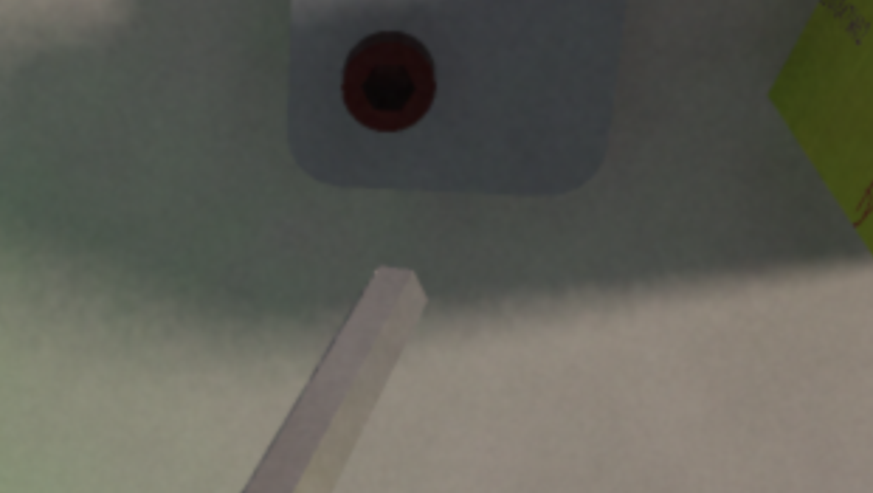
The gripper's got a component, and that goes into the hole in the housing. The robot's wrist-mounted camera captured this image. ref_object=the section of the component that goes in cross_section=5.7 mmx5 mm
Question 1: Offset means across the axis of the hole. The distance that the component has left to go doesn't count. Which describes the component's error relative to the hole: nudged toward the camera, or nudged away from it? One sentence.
It's nudged away from the camera.
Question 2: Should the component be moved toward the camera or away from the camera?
toward the camera
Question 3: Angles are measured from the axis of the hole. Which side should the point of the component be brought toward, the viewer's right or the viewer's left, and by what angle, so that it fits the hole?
The viewer's left, 12°
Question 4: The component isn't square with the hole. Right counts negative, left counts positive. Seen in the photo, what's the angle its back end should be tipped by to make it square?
-12°
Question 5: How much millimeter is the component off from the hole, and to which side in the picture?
1.1 mm to the right
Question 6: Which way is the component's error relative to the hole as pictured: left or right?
Right
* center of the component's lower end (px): [395, 293]
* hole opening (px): [388, 87]
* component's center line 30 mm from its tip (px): [306, 456]
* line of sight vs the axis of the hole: 17 deg
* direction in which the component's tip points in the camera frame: [0.33, -0.41, 0.85]
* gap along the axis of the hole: 48.2 mm
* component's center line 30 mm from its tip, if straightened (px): [393, 469]
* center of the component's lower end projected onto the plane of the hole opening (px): [397, 117]
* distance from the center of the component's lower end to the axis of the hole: 3.6 mm
